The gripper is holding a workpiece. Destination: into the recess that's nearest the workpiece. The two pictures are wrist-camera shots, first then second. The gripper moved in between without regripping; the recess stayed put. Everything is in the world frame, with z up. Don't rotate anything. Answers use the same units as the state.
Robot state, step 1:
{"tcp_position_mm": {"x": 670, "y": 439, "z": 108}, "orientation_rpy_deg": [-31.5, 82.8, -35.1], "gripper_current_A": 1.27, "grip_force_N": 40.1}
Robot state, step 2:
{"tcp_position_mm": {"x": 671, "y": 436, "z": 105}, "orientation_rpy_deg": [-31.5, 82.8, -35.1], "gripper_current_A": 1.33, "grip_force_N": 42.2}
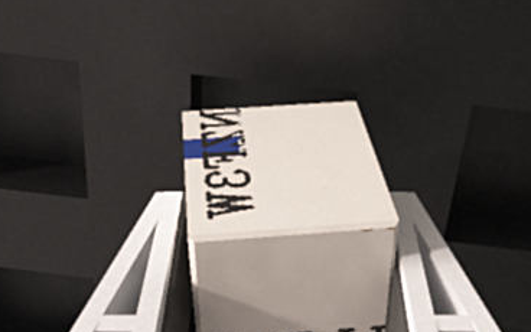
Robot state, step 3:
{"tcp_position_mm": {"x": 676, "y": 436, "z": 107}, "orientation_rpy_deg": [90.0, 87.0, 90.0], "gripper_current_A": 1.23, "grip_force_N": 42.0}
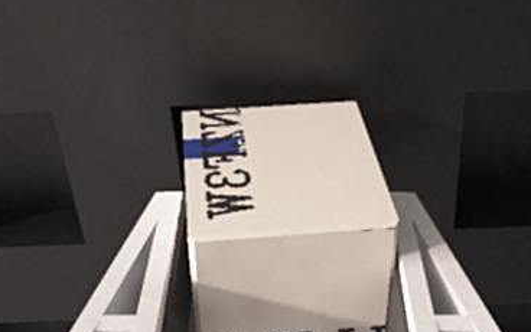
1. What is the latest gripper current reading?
1.23 A
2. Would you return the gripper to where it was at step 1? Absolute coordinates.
{"x": 670, "y": 439, "z": 108}
